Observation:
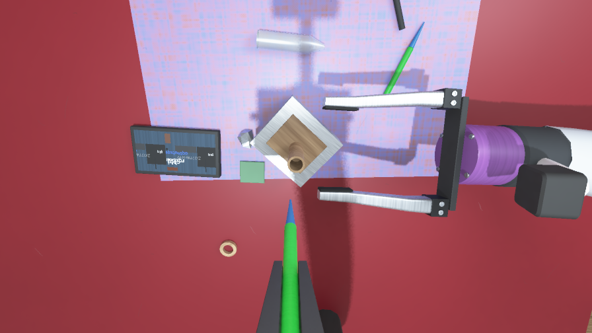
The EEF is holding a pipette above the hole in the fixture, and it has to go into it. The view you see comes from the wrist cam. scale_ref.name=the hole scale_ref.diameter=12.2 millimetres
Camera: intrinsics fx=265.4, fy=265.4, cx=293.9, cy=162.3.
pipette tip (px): (290, 199)
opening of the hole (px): (296, 164)
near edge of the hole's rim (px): (296, 158)
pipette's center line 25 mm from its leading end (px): (290, 221)
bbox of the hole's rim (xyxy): [289, 158, 302, 170]
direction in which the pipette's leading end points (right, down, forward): [-0.01, -0.41, 0.91]
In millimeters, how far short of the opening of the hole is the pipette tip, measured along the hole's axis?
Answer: Unclear at this size: roughly 47 to 73 mm. A closer look would settle it.
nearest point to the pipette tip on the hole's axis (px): (296, 191)
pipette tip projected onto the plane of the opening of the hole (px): (291, 170)
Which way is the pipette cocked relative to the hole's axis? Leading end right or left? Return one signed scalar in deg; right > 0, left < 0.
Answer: -1
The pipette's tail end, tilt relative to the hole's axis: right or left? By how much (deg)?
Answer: right, 1°
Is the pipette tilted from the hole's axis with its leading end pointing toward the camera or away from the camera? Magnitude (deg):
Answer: toward, 7°
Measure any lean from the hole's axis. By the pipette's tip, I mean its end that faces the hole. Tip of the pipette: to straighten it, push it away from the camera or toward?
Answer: Away
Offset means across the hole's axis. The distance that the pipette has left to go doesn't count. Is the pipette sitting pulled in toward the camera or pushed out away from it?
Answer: Pushed out away from the camera, 6 mm.
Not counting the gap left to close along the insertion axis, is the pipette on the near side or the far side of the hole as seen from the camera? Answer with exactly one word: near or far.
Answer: far
